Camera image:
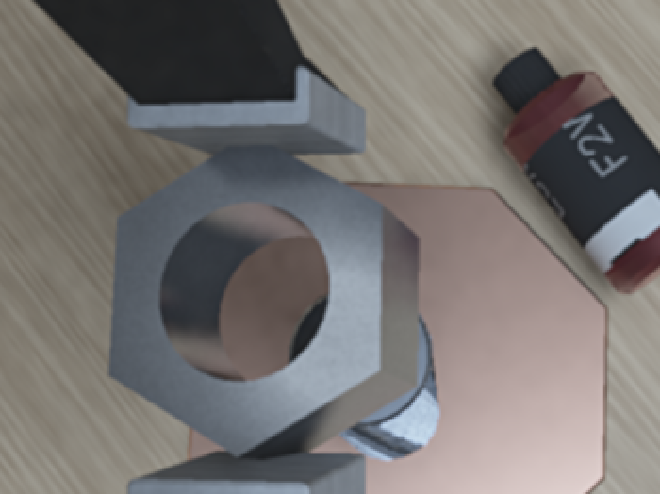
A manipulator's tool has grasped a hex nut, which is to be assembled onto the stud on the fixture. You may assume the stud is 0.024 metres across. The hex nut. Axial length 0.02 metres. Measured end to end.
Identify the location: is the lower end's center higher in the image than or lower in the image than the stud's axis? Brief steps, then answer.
Lower end at [295, 315], stud at [359, 354]
Gap along the axis ≈ 12.0 mm
Pushed straight on, it lands at [305, 328]
Its miss has a component of 26.6 px up in the image
Scale that way ≈ 6.17 px/mm
Offset = 26.6 / 6.17 = 4.3 mm
Answer: Higher
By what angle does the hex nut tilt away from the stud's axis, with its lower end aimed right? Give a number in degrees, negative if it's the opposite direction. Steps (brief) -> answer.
Lower end at [295, 315]
20 mm back along its center line: [244, 291]
If it were straight, that would be at [276, 289]
The difference has a component of 32.5 px left
At about 7.42 px/mm, that's 32.5 / 7.42 = 4.4 mm
Its top leans asin(4.4 / 20) = 13° that way, so its lower end points right
Answer: +13
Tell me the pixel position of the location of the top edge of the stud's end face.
[360, 288]
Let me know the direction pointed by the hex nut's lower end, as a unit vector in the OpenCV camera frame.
[0.22, 0.17, 0.96]
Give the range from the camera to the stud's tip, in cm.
19.3 cm
